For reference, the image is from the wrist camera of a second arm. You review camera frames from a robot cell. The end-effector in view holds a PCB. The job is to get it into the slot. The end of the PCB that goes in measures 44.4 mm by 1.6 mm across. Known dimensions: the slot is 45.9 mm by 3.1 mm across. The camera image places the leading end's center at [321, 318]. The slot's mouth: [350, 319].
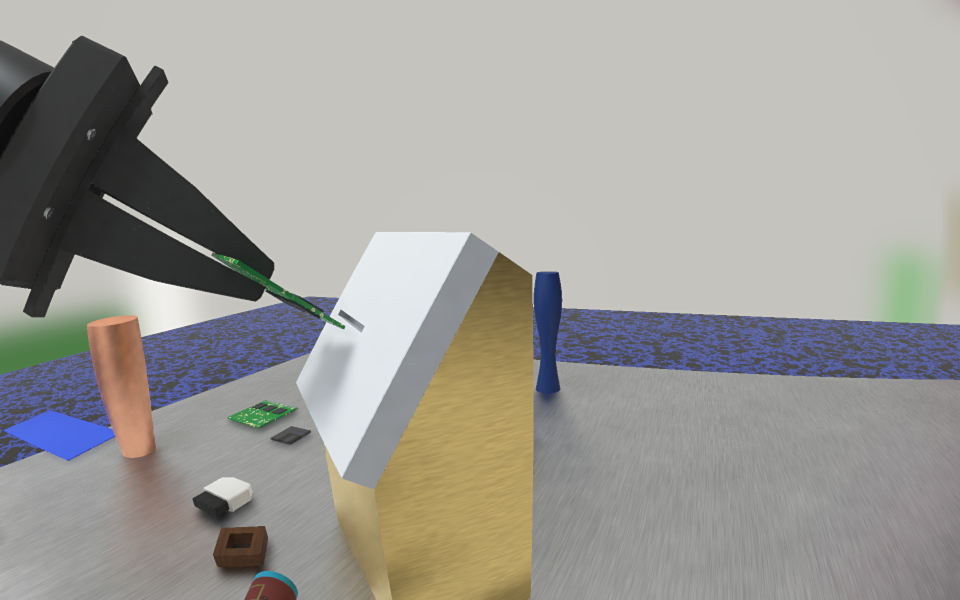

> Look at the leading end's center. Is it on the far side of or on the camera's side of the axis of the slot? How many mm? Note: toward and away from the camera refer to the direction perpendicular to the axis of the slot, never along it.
1.2 mm to the camera's side

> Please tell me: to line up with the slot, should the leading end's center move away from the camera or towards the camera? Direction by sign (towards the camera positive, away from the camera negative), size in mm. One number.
-1.2

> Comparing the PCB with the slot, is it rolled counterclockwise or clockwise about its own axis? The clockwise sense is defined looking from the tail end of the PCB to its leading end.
Counterclockwise

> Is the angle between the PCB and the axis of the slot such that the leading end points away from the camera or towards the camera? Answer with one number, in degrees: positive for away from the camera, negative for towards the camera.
+13.6

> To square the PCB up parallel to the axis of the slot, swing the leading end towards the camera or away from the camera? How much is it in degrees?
13.6 deg towards

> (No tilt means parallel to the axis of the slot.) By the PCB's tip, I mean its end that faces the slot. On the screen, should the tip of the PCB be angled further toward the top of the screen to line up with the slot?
Yes

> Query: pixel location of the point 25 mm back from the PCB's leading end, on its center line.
[275, 290]

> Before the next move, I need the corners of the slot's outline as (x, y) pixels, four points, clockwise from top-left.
[340, 309], [365, 326], [361, 332], [337, 314]

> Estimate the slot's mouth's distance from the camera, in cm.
21.7 cm

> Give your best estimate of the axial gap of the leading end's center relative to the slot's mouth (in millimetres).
12.2

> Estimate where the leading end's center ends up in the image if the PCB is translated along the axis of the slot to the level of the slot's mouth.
[345, 330]

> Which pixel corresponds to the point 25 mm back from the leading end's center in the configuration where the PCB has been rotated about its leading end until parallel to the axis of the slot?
[270, 290]

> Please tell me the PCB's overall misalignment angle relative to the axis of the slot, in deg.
13.9
